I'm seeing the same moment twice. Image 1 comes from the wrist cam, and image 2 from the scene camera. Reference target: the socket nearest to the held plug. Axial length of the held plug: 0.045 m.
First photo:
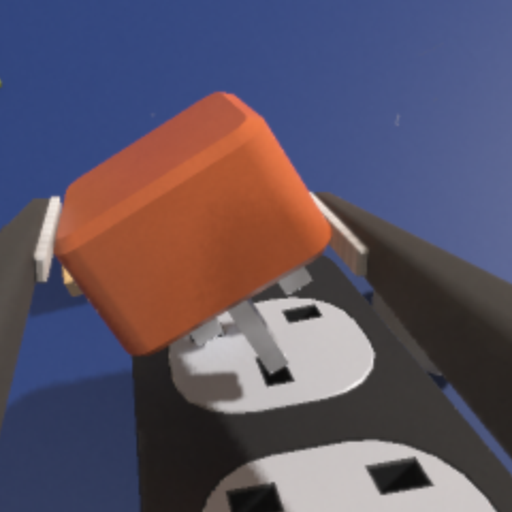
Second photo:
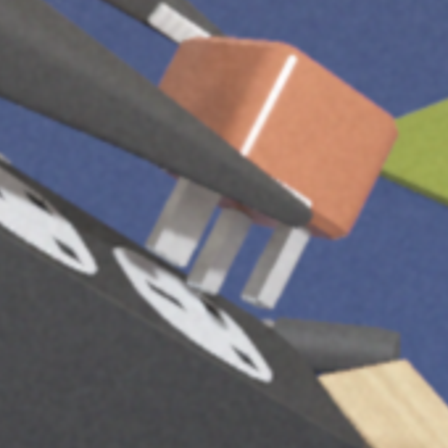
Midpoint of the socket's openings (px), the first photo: (264, 347)
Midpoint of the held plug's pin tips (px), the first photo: (265, 335)
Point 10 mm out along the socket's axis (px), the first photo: (256, 305)
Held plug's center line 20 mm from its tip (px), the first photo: (213, 258)
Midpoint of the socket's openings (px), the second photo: (193, 312)
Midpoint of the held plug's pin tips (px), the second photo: (192, 274)
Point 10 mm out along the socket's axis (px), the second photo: (223, 273)
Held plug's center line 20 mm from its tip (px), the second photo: (237, 186)
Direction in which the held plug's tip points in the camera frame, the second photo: [-0.45, 0.89, -0.07]
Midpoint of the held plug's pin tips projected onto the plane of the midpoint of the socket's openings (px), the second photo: (173, 299)
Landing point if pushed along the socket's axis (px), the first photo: (270, 362)
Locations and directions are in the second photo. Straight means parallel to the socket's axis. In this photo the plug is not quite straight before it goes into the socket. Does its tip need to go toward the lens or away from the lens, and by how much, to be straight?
Away from the lens, 18°
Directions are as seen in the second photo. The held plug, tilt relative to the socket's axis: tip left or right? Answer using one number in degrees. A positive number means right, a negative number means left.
10
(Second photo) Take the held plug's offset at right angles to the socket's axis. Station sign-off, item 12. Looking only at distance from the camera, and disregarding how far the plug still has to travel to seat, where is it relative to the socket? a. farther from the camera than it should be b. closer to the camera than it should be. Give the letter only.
b
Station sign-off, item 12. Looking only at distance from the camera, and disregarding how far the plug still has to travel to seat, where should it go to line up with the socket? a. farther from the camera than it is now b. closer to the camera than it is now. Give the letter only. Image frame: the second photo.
a
